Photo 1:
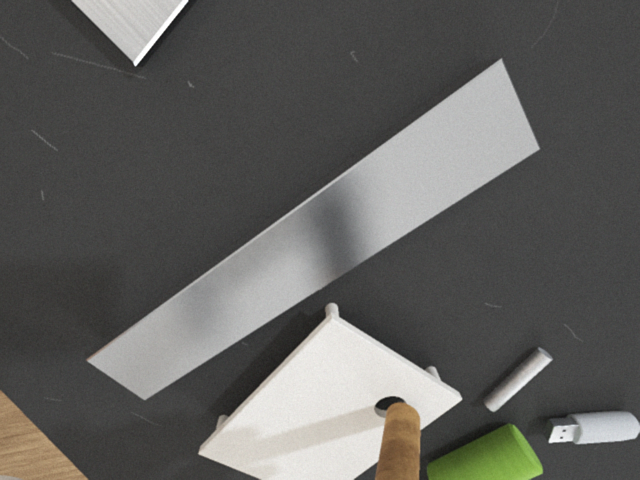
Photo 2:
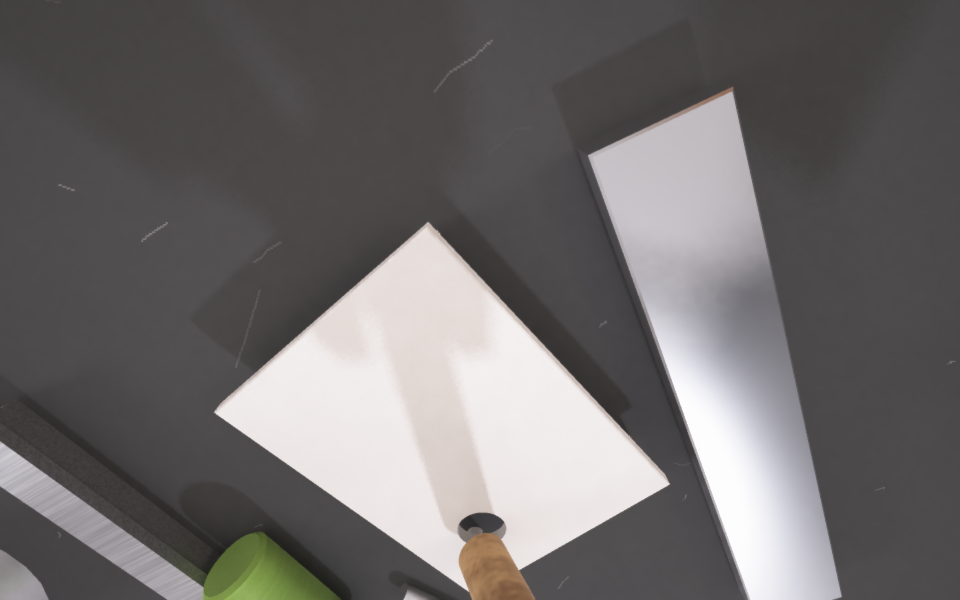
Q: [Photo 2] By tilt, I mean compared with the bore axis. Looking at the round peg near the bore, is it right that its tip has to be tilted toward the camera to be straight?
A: Yes
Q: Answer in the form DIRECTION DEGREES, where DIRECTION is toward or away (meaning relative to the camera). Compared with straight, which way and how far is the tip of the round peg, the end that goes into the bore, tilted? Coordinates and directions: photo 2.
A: away 17
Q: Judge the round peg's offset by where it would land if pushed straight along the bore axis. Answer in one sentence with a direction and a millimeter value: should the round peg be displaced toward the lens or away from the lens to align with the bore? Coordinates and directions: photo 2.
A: It should be displaced 3.9 mm toward the lens.
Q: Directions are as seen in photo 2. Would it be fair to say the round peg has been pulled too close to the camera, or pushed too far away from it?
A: pushed
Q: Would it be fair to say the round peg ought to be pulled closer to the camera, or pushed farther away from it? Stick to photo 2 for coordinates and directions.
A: pulled
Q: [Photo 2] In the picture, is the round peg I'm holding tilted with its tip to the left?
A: Yes
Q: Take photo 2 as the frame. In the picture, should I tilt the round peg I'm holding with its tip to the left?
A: No
